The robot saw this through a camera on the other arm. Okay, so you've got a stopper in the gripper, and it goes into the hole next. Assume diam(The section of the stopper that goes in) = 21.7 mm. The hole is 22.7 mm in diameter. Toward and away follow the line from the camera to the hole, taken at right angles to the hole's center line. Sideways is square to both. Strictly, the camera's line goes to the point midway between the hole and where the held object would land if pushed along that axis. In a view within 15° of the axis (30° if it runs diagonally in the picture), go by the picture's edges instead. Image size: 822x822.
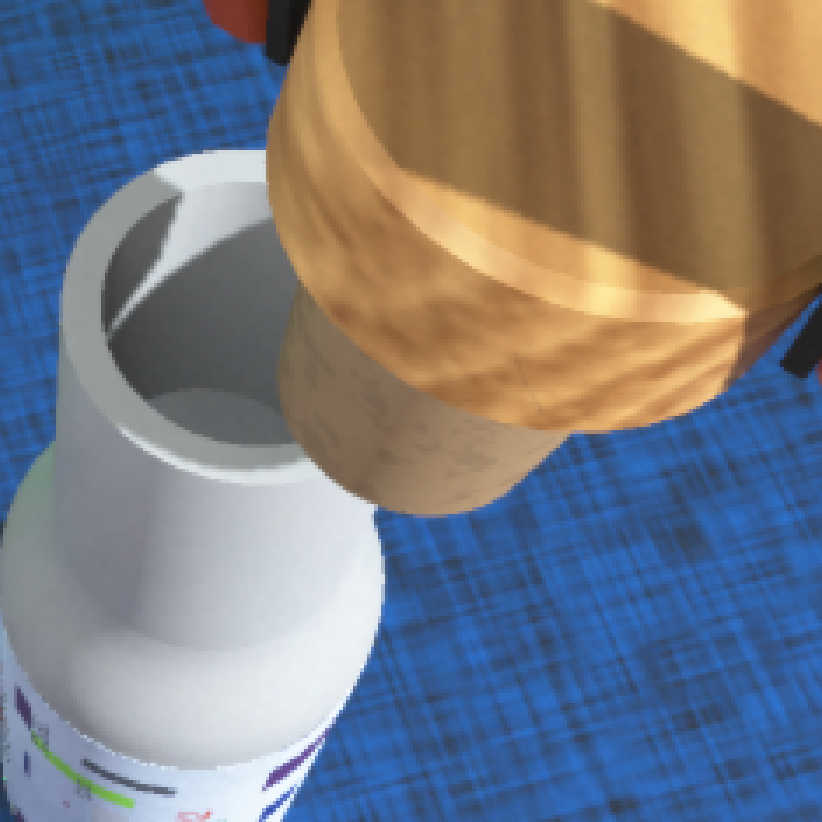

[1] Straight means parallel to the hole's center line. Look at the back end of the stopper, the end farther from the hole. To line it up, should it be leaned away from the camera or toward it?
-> Toward it
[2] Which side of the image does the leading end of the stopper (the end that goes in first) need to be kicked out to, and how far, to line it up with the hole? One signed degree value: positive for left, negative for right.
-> -4°
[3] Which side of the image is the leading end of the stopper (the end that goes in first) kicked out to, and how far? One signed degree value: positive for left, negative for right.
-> 4°
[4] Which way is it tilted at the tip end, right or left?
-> left
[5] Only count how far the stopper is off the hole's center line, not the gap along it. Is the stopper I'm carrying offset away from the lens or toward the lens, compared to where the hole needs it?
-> It's offset toward the lens.
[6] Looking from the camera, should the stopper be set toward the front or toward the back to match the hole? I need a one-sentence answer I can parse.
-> It should be set toward the back.
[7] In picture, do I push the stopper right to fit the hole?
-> No
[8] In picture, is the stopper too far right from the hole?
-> Yes
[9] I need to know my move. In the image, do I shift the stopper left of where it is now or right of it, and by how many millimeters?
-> Left of it, 13 mm
